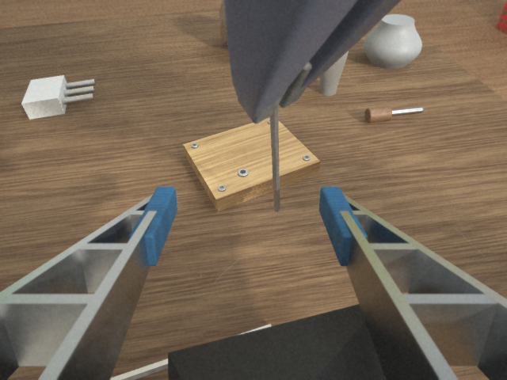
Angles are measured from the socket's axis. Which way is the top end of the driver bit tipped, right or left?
It's tipped left.
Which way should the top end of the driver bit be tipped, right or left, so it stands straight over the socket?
It should be tipped right.
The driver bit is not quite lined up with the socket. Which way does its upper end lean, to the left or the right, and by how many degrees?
To the left, 2°
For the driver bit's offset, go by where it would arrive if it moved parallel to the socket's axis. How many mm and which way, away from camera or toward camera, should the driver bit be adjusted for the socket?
33.8 mm away from the camera.
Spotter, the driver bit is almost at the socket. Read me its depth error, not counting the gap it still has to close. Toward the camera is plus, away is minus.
+33.8 mm
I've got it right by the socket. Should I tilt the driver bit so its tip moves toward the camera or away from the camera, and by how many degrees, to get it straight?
Tip toward the camera, 12°
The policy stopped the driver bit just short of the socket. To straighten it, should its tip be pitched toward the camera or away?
Its tip should be pitched toward the camera.
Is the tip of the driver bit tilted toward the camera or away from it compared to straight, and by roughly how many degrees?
Away from the camera, 12°
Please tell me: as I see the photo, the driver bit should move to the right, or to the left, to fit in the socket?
To the left
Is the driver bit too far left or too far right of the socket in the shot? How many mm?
Right, 16.2 mm
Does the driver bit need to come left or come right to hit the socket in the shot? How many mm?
Left, 16.2 mm
